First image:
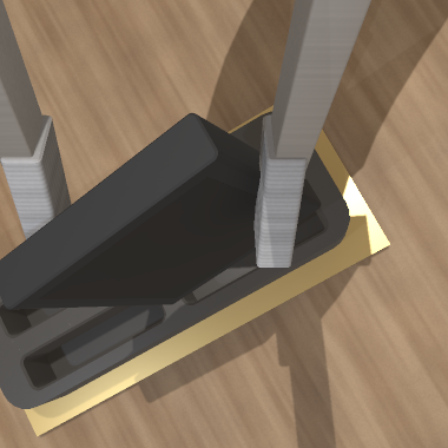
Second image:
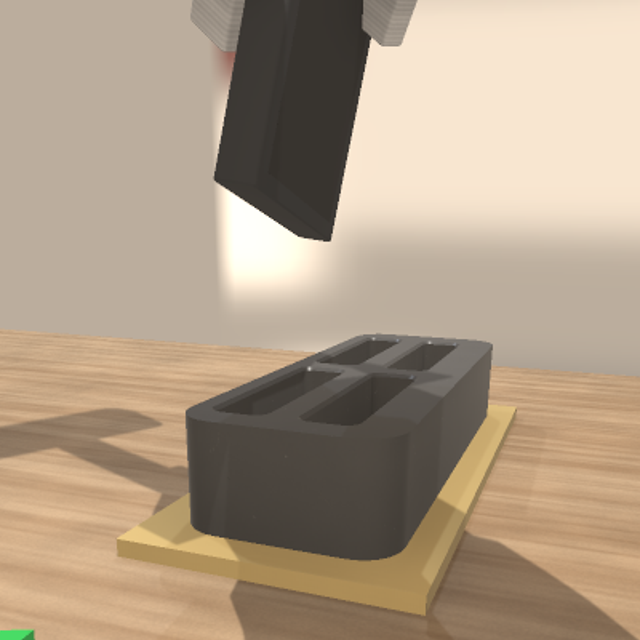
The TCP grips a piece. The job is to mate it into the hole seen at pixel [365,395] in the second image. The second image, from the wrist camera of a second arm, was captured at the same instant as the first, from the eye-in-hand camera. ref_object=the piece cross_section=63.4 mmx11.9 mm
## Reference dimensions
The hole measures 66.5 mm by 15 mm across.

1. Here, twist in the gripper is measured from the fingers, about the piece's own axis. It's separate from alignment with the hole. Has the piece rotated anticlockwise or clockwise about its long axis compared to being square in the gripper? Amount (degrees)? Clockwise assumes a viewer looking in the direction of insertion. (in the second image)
Anticlockwise, 30.3°

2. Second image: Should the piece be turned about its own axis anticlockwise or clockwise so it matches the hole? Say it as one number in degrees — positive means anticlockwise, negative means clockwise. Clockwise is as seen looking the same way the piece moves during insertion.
-1.7

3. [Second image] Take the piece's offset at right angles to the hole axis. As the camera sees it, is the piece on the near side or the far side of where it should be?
the far side

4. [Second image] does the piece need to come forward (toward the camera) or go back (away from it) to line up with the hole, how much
forward, 9.1 mm

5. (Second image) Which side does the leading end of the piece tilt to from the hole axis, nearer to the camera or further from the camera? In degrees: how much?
Nearer, 9.9°

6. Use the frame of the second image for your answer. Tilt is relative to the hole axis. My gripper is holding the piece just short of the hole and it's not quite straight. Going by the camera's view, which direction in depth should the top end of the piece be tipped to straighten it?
Toward the camera

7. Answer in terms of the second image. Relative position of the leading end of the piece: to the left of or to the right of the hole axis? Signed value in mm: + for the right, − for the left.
-25.4

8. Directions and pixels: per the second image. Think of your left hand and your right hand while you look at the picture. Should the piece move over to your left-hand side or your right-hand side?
It should move over to the right-hand side.

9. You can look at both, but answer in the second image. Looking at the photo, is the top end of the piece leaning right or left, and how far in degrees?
Right, 10.9°

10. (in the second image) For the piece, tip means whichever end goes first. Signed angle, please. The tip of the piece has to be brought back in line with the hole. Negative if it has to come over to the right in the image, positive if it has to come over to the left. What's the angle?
-10.9°
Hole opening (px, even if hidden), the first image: (219, 198)
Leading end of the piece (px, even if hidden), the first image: (234, 243)
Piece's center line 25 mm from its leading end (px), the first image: (203, 237)
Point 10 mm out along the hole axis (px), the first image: (215, 194)
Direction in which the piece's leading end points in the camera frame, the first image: [0.42, 0.06, 0.90]
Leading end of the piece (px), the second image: (280, 215)
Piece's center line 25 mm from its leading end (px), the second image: (297, 125)
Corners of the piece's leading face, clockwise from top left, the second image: (213, 180), (253, 186), (330, 242), (299, 237)
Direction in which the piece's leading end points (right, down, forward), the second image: [-0.20, 0.97, 0.12]
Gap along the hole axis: 50.0 mm
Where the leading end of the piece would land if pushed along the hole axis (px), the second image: (281, 387)
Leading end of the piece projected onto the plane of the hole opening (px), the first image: (251, 253)
